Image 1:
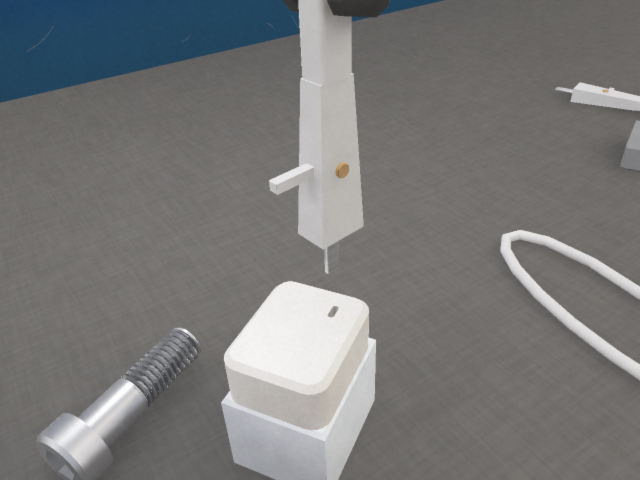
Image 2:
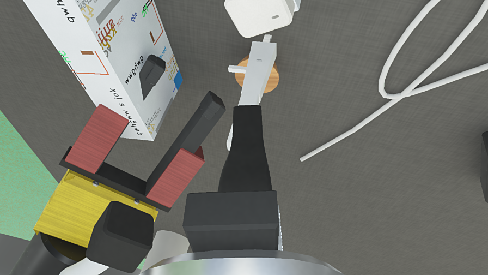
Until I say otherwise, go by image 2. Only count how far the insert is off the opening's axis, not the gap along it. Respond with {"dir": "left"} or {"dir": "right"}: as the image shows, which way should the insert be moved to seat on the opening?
{"dir": "right"}
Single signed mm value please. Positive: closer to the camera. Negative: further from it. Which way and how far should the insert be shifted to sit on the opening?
1.8
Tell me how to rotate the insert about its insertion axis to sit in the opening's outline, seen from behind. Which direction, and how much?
Counterclockwise, 24 degrees
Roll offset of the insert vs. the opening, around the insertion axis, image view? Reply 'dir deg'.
cw 24
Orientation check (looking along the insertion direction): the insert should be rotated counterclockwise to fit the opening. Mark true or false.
True
